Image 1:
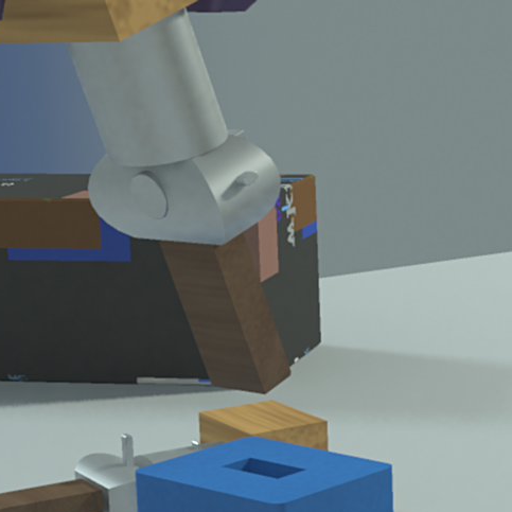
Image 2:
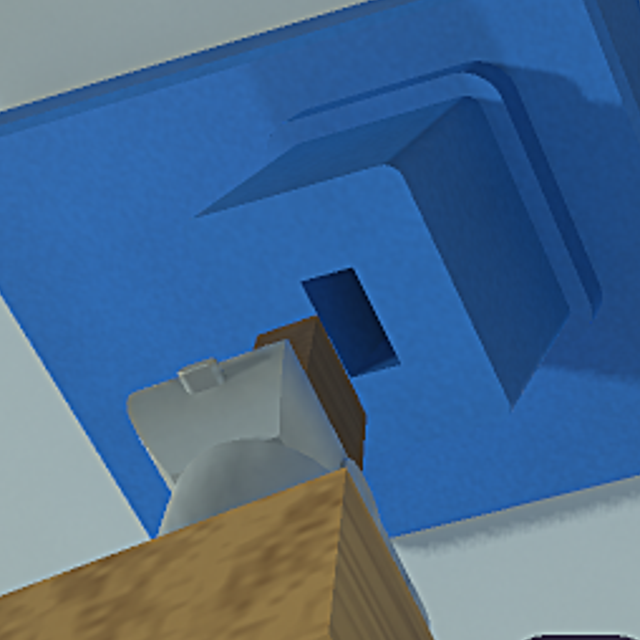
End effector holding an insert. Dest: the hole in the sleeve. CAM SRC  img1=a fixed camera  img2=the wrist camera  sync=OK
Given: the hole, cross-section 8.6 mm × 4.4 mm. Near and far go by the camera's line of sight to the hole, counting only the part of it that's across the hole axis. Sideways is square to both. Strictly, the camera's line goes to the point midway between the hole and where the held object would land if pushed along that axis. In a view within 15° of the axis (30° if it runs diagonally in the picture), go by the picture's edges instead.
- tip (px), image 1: (252, 381)
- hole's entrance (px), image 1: (263, 468)
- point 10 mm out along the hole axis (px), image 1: (259, 377)
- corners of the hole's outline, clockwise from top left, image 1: (220, 466), (250, 457), (307, 469), (277, 478)
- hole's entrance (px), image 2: (351, 323)
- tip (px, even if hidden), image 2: (313, 373)
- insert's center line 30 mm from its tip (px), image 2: (277, 580)
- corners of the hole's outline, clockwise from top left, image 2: (300, 281), (352, 267), (401, 364), (350, 378)
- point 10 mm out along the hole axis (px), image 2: (297, 381)
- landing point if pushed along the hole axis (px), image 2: (365, 317)
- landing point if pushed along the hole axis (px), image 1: (256, 470)
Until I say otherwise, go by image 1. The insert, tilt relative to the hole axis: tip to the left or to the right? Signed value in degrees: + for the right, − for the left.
15
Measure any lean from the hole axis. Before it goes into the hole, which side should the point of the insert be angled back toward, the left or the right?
It should be angled back toward the left.
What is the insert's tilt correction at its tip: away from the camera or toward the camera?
The tip needs 12° toward the camera.
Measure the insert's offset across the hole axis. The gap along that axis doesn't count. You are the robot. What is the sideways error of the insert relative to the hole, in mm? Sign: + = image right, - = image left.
-0.8 mm
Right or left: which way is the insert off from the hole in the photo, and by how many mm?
Left, 0.8 mm
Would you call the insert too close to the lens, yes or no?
Yes
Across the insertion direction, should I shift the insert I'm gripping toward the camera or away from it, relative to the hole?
I should shift it away from the camera.
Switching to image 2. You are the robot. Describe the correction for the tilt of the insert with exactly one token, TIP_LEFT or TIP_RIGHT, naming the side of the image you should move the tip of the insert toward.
TIP_RIGHT
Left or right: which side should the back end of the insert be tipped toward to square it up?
Left
